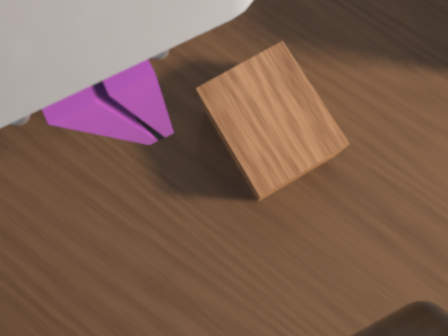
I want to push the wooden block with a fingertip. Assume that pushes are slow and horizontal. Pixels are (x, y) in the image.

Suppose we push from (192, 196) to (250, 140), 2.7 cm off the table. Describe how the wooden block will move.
It slides along with almost no turn.
